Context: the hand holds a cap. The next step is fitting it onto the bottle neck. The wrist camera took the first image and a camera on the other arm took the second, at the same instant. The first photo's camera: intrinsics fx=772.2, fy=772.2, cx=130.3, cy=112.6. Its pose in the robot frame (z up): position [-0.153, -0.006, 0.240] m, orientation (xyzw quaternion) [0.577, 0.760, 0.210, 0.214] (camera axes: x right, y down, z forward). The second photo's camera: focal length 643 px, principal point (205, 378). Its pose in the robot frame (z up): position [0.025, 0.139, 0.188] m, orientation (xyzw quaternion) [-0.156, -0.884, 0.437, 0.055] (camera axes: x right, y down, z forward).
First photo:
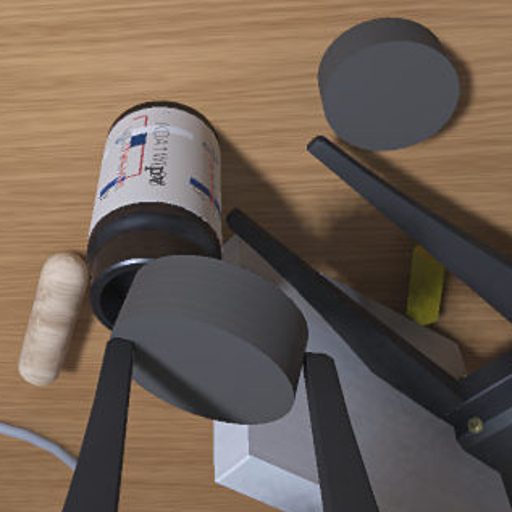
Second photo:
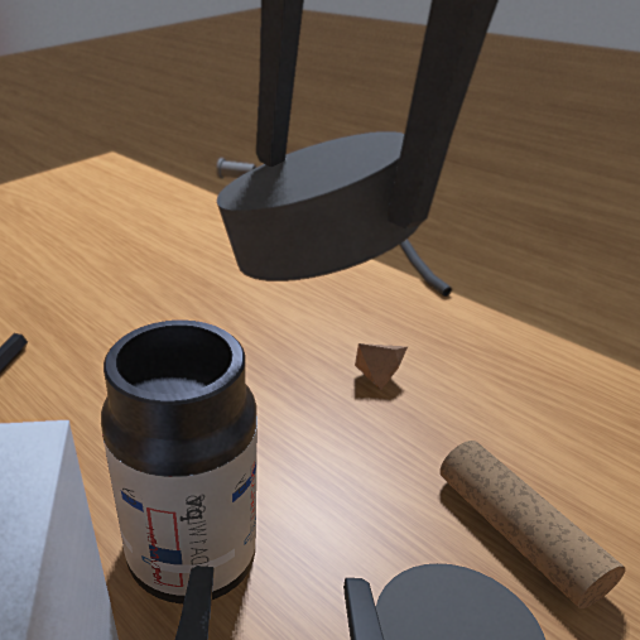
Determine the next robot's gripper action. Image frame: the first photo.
Tilt the cap's rear end 16° right and 10° closer to the camera, pivoting on its leading end. Move the cap 15.7 mm left and 28.5 mm farther from the camera. Then push it straight on.
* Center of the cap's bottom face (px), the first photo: (218, 312)
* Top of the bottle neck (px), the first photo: (150, 304)
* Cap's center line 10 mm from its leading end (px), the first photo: (204, 353)
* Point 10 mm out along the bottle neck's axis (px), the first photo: (147, 335)
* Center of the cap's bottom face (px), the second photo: (327, 238)
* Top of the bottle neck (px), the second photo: (174, 356)
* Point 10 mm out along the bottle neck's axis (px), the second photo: (171, 319)
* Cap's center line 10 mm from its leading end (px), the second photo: (314, 190)
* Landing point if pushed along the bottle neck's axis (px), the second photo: (318, 345)
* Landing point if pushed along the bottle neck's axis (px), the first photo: (217, 225)
